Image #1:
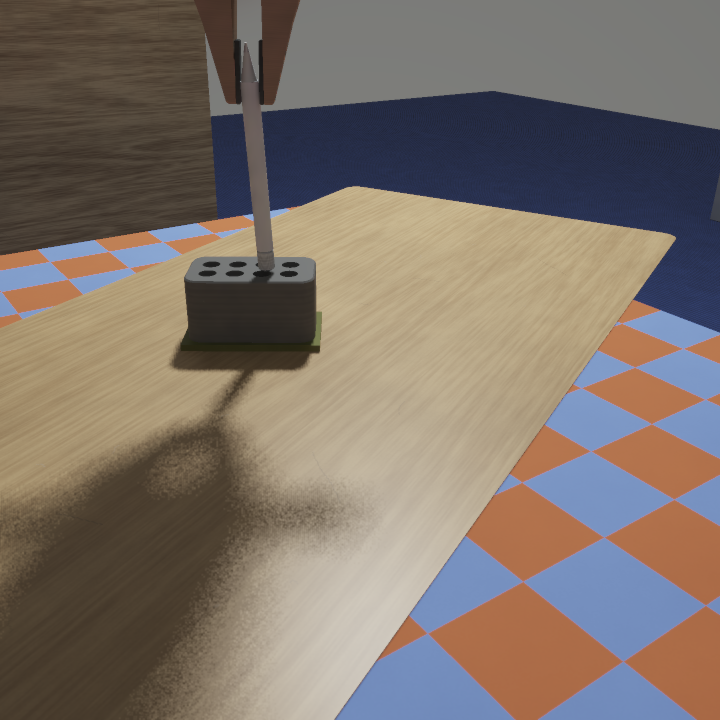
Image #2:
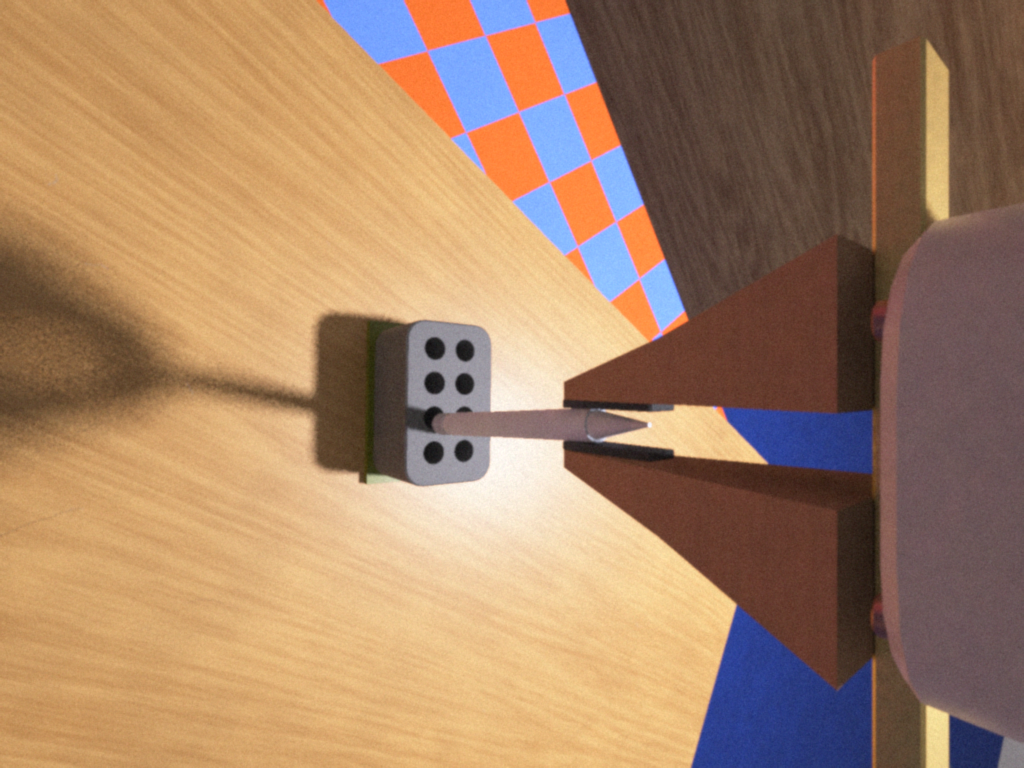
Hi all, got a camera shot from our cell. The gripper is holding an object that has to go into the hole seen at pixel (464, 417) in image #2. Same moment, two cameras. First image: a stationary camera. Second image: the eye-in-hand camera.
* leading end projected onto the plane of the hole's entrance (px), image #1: (266, 272)
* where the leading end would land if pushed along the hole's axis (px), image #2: (439, 423)
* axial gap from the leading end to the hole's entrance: 1.8 mm
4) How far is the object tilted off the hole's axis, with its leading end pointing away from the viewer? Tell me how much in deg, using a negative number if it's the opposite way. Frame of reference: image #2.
4
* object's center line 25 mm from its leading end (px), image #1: (262, 220)
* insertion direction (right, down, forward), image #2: [-0.58, 0.02, 0.81]
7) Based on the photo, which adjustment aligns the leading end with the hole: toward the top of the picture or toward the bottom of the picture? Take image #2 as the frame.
up
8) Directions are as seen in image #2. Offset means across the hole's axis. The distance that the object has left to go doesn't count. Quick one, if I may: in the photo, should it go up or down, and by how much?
Up, 3.2 mm
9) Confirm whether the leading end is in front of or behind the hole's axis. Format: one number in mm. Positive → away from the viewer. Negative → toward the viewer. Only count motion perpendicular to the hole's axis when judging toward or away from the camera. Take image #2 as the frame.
-10.8
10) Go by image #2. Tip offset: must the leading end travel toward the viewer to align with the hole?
no
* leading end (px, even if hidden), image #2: (441, 424)
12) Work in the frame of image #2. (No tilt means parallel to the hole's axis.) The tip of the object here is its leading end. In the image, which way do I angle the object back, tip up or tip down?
Tip up
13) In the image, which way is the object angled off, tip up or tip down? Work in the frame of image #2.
Tip down
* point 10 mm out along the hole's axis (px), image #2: (477, 418)
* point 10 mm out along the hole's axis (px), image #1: (263, 245)
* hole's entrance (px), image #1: (264, 264)
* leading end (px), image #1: (266, 268)
